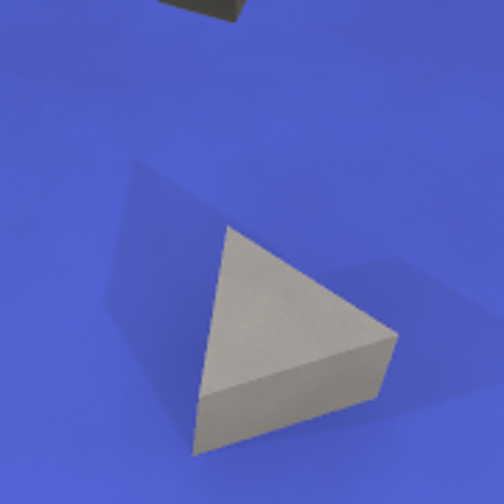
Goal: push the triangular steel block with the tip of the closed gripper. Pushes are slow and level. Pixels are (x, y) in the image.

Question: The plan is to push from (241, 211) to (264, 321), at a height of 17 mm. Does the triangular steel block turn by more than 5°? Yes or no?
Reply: Yes
